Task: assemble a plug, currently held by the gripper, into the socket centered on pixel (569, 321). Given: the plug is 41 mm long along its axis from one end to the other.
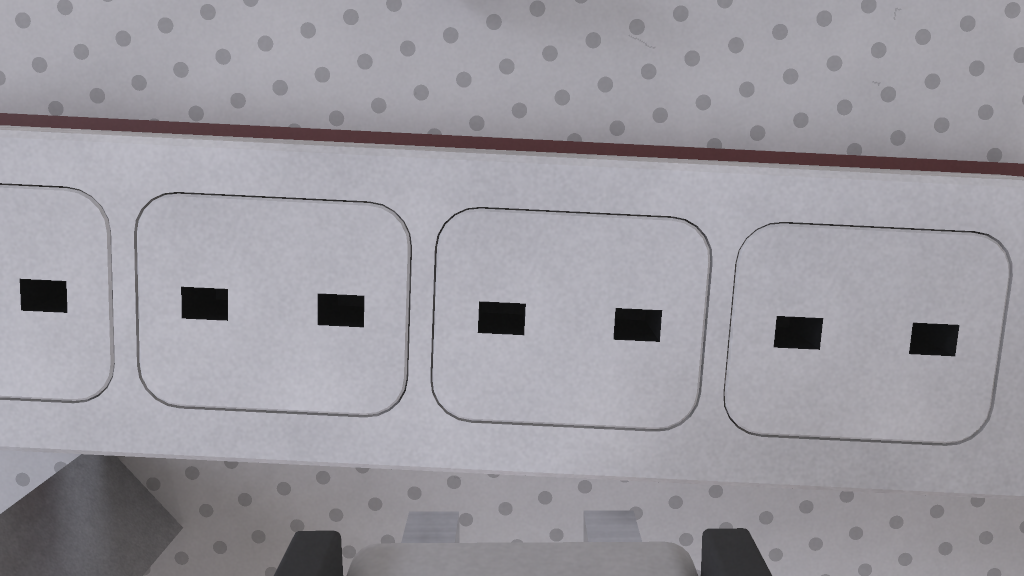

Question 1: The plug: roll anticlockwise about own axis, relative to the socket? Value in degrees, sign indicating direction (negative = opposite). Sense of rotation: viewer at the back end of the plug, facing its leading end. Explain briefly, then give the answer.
Across its leading end, its midline runs from (410, 524) to (632, 523)
Matched to the socket, that would run from (410, 518) to (632, 528)
So it's rolled about 3° anticlockwise
Final answer: 3
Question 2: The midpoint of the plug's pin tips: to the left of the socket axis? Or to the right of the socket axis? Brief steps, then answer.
Leading end at (521, 523), socket at (569, 321)
Gap along the axis ≈ 34.8 mm
Pushed straight in, it lands at (520, 433)
Its miss has a component of 61.1 px to the left
Scale that way ≈ 6.12 px/mm
Offset = 61.1 / 6.12 = 10.0 mm
Final answer: Left
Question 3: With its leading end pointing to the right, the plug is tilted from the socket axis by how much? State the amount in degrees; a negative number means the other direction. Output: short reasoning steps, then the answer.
Leading end at (521, 523)
10 mm back along its center line: (521, 564)
If it were straight, that would be at (521, 560)
The difference has a component of 0.4 px to the left
At about 8.6 px/mm, that's 0.4 / 8.6 = 0.0 mm
Its back end leans asin(0.0 / 10) = 0° that way
Final answer: 0
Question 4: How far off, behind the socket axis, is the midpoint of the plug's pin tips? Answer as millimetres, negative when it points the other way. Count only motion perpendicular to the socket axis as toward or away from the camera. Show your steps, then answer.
Leading end at (521, 523), socket at (569, 321)
Gap along the axis ≈ 34.8 mm
Pushed straight in, it lands at (520, 433)
Its miss has a component of 105.8 px away from the viewer
Scale that way ≈ 5.93 px/mm
Offset = 105.8 / 5.93 = 17.8 mm
Final answer: 17.8
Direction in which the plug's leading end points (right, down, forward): [0.01, -0.21, 0.98]
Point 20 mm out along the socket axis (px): (577, 351)
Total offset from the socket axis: 20.5 mm
